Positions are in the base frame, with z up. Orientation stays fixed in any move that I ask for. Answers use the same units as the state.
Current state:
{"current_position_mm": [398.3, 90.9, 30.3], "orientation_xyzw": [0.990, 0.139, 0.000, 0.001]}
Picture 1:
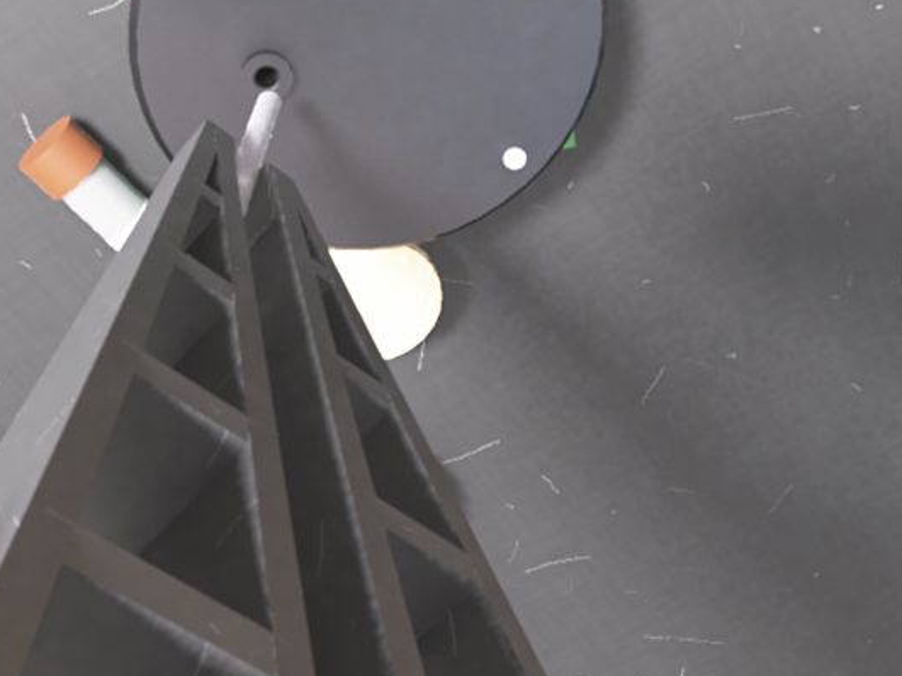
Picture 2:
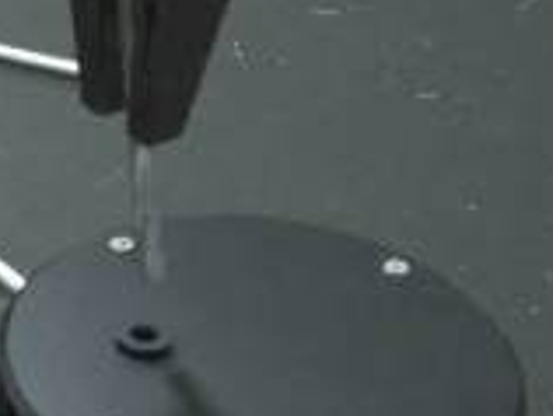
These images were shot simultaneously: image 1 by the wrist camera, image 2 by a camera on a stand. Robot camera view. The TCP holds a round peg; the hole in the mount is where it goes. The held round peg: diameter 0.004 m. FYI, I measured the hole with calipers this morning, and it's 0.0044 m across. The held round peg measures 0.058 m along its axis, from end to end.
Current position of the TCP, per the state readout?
[398.3, 90.9, 30.3]

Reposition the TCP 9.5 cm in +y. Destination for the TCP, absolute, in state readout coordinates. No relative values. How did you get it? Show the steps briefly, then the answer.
Now at [398.3, 90.9, 30.3]
Move by [0.0, 95.0, 0.0]
x: 398.3 + 0.0 = 398.3
y: 90.9 + 95.0 = 185.9
z: 30.3 + 0.0 = 30.3
Answer: [398.3, 185.9, 30.3]
